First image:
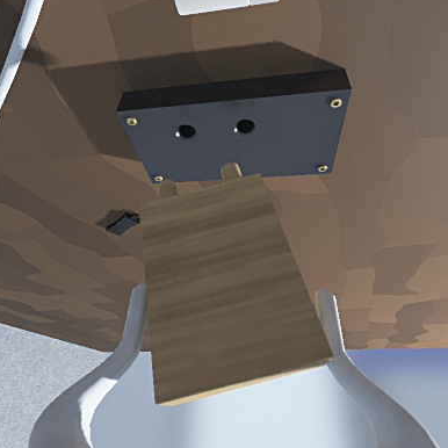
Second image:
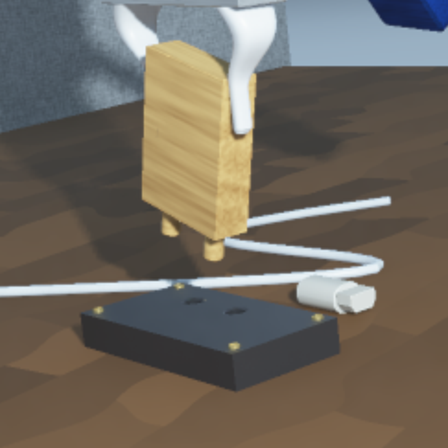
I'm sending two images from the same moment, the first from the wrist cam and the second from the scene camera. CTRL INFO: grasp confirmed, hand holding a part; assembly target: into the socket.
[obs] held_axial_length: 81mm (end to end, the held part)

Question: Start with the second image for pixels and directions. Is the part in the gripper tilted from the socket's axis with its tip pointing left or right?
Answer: left
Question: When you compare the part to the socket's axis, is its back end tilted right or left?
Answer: right
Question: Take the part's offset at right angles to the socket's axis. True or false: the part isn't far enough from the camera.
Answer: False
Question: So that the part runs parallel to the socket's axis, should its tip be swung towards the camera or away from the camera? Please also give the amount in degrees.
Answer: 12° towards
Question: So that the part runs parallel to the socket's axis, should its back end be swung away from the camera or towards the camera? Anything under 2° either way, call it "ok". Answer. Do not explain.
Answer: away
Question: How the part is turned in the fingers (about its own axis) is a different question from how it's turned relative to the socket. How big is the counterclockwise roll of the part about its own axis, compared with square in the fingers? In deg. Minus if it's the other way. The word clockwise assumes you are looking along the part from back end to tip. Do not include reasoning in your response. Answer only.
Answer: 7
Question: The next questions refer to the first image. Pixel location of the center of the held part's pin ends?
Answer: (197,176)
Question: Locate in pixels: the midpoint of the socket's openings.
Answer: (215,130)
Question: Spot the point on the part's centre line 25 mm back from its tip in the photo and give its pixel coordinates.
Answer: (208,223)
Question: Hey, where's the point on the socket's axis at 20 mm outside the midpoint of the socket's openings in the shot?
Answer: (212,161)
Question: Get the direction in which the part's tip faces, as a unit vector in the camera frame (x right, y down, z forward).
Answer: [-0.21, -0.79, 0.58]
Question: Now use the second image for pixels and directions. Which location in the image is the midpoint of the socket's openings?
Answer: (214,305)
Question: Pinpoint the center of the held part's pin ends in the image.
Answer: (192,245)
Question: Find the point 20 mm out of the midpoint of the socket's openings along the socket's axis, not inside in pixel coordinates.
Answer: (208,259)
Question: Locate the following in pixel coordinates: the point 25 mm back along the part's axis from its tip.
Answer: (194,189)
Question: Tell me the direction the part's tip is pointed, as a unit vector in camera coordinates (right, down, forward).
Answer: [-0.10, 0.91, 0.40]
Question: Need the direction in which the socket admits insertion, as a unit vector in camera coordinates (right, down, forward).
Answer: [0.08, 0.97, 0.22]
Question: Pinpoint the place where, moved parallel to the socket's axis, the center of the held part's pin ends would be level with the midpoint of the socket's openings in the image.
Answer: (199,305)
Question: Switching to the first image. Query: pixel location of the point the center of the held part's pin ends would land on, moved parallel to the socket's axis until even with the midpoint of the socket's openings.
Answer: (202,135)
